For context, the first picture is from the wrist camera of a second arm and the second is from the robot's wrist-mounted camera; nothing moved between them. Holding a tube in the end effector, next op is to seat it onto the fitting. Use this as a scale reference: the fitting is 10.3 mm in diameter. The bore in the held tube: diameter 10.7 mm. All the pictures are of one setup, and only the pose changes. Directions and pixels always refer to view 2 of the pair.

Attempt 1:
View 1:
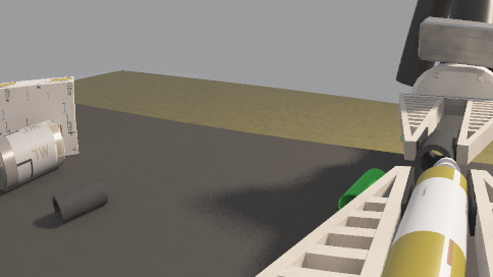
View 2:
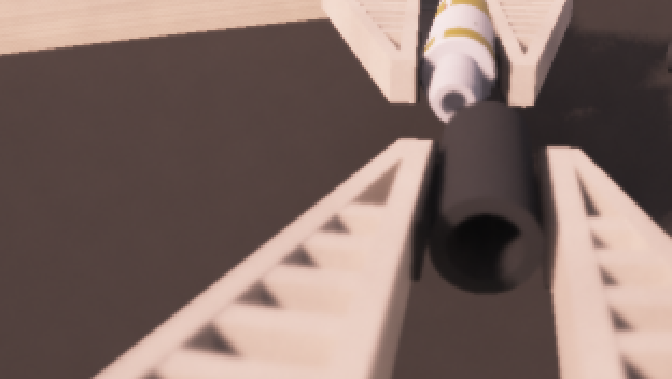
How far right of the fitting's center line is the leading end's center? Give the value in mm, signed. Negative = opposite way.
6

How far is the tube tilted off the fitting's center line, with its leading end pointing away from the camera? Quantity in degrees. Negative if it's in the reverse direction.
-4

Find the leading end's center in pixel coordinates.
(486, 141)

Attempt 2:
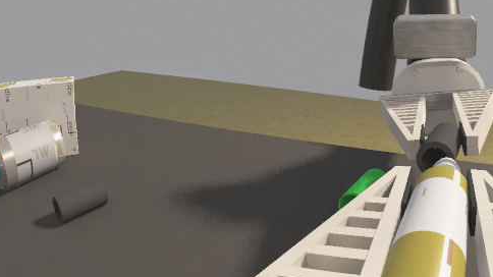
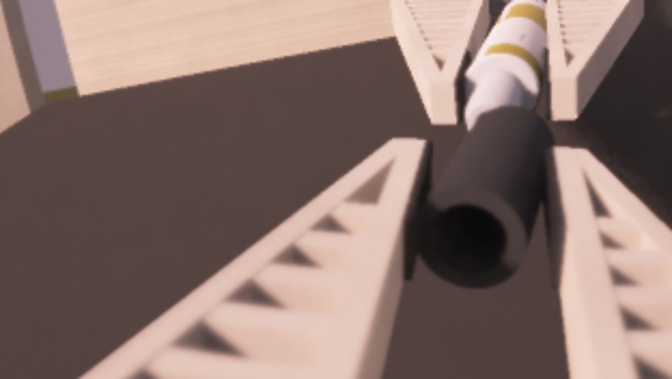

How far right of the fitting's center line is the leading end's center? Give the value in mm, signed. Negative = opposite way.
5

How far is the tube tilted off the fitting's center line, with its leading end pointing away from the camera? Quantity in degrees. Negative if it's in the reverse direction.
-1

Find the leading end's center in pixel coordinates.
(511, 146)

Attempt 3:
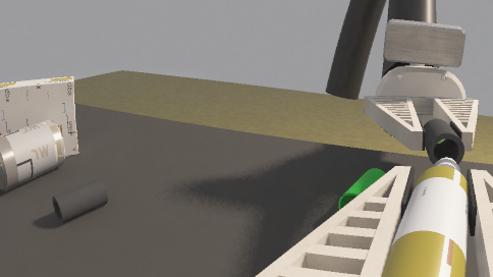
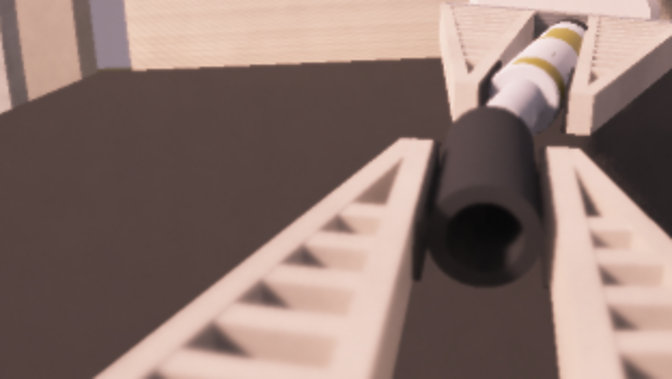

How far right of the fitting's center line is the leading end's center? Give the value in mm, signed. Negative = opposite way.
1

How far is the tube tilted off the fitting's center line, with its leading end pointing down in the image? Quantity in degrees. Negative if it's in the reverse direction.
-4

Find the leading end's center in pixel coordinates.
(489, 146)
